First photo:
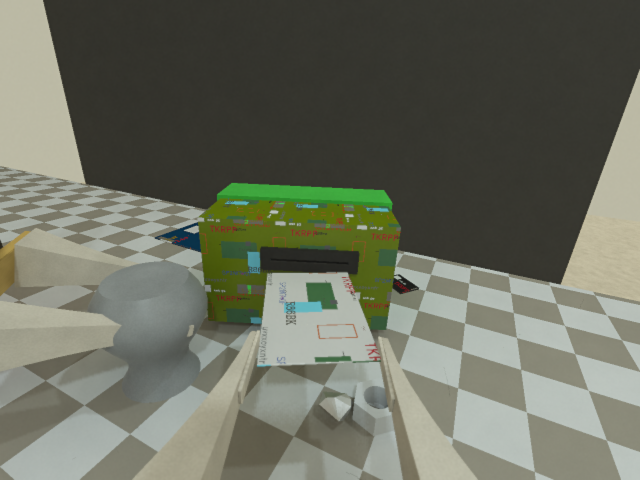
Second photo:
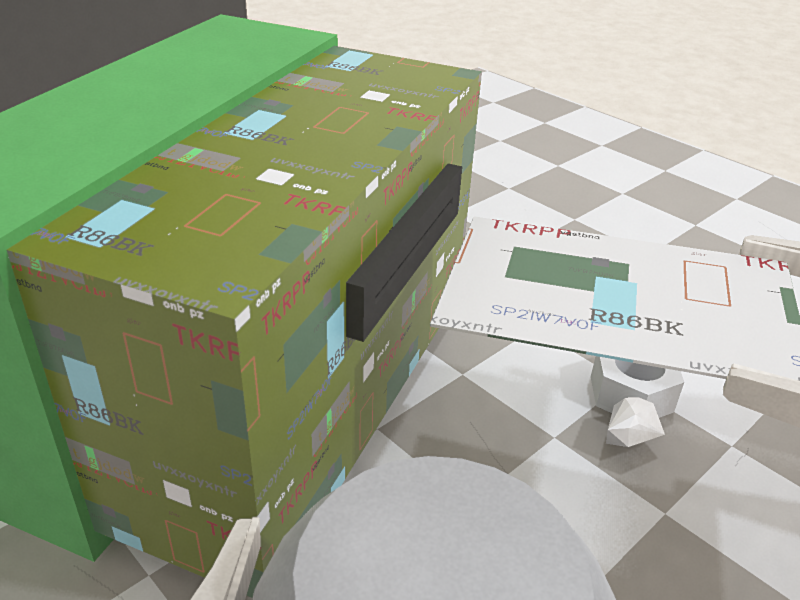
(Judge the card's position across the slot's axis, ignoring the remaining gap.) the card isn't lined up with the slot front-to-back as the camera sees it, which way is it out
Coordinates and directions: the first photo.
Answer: back, away from the camera
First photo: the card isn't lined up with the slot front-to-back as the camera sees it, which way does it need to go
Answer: forward, toward the camera
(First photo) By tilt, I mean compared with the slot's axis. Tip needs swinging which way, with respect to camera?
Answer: Toward the camera.
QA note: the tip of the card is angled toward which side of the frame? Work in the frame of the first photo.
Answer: Left
